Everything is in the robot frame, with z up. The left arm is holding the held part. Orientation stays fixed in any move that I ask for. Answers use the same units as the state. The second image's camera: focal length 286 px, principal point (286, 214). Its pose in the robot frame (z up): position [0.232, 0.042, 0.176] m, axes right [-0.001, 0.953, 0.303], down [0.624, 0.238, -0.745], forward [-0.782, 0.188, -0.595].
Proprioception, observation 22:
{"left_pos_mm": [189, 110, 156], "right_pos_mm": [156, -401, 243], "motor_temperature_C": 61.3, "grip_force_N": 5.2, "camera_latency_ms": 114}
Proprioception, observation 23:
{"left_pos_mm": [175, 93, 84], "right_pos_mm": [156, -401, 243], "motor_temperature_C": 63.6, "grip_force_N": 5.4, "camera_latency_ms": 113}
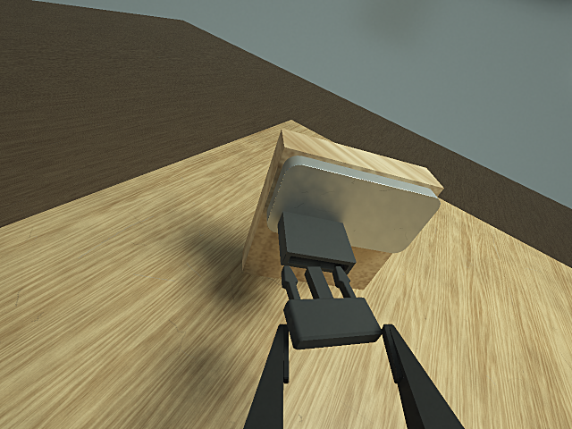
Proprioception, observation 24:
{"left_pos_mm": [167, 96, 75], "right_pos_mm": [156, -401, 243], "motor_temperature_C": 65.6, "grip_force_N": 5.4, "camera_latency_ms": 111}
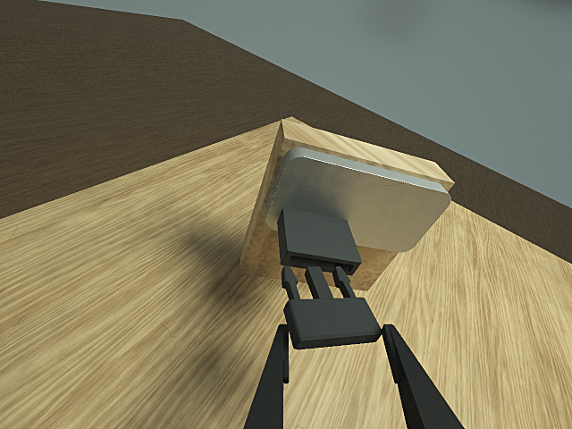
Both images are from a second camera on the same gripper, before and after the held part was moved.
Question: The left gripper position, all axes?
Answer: [167, 96, 75]

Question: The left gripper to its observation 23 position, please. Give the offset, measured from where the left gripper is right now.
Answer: [8, -3, 9]
